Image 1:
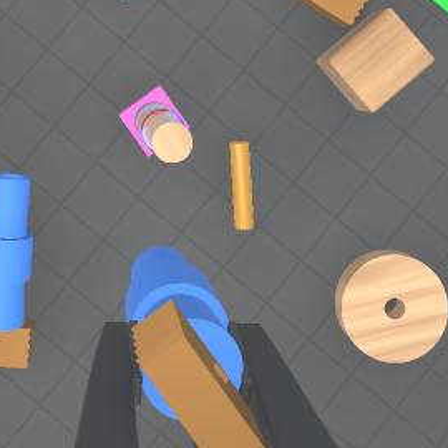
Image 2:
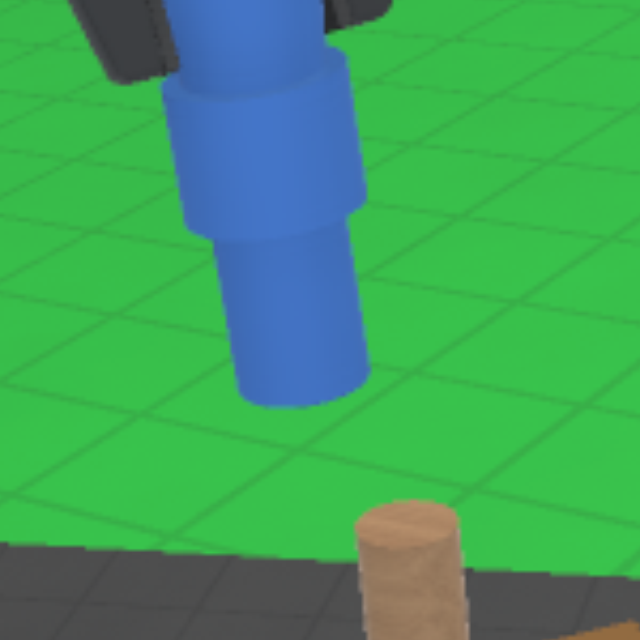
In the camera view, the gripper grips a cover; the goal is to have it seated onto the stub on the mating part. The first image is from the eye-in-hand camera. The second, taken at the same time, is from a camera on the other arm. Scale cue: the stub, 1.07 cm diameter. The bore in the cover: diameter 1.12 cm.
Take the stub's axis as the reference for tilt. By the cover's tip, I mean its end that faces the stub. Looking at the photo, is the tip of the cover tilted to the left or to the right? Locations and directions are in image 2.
To the right.
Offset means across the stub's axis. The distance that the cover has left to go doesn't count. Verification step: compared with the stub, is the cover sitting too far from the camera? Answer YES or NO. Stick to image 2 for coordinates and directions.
YES
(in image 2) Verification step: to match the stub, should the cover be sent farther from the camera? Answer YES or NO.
NO
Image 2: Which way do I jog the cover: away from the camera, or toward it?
toward
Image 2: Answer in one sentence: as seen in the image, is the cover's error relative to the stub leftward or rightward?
Its error is leftward.
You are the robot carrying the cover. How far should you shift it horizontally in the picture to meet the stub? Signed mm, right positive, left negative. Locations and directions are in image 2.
+9 mm
